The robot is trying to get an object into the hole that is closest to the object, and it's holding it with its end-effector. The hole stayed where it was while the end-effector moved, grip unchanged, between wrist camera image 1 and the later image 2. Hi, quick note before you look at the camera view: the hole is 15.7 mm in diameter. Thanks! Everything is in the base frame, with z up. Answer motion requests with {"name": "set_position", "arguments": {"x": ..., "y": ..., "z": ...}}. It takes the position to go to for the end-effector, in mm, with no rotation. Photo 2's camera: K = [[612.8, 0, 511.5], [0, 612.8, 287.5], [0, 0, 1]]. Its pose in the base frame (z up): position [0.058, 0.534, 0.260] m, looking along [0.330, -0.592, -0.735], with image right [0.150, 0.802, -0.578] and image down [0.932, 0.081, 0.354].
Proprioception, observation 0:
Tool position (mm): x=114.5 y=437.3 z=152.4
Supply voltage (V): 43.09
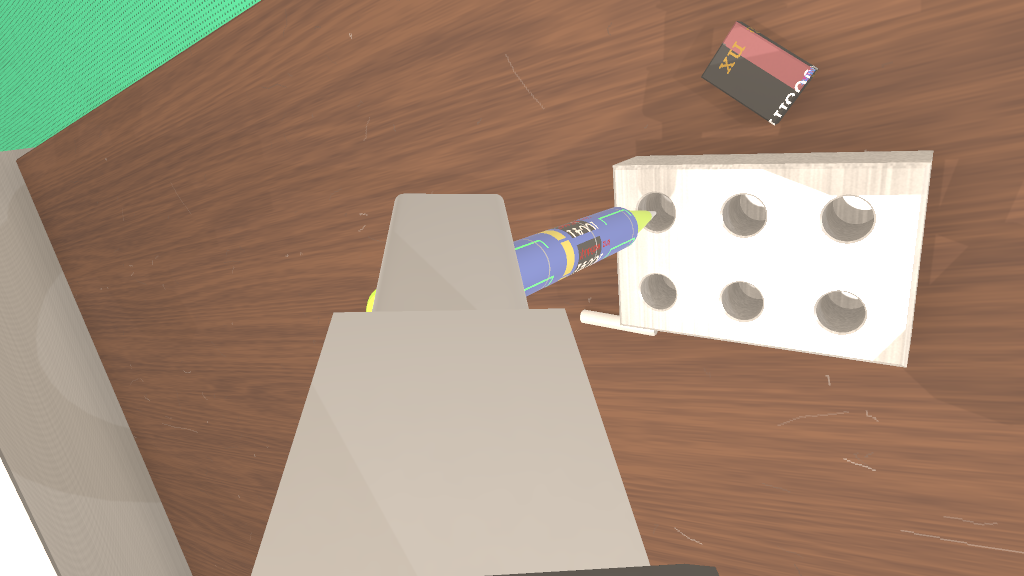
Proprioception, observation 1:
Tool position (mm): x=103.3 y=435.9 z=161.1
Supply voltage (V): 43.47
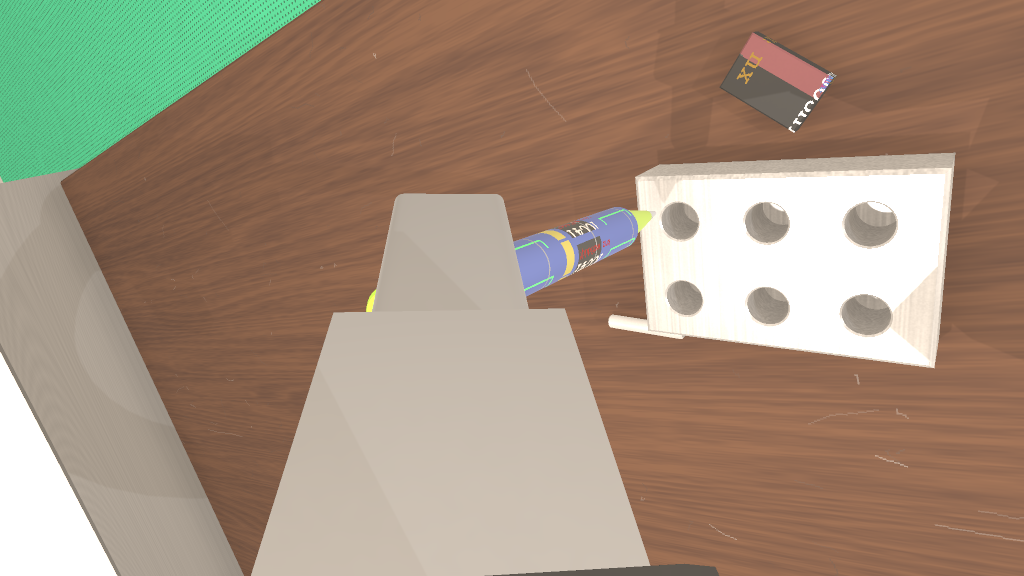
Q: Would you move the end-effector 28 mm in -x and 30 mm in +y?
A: {"name": "set_position", "arguments": {"x": 75.3, "y": 465.9, "z": 161.1}}
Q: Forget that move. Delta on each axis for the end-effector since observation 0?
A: x=-11.2 y=-1.4 z=8.7
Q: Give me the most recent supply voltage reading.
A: 43.47 V
